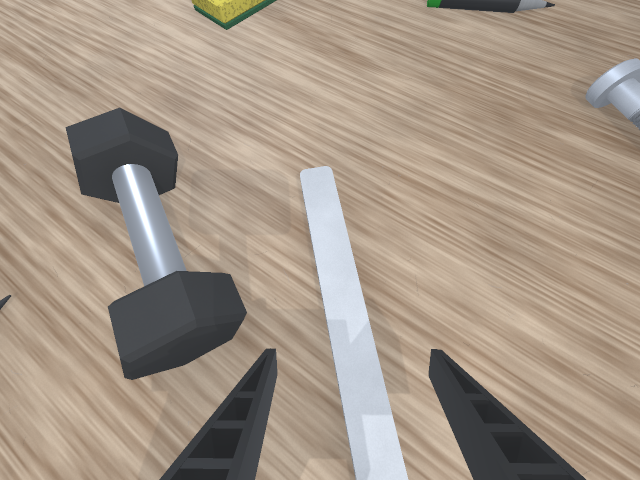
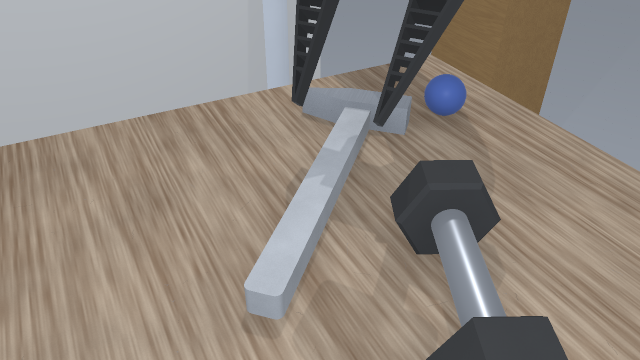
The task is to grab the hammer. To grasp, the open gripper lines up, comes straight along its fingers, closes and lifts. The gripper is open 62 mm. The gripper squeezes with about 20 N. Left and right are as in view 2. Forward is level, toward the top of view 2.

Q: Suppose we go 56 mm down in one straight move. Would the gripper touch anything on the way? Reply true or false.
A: false

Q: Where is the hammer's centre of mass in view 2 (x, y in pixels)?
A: (359, 117)
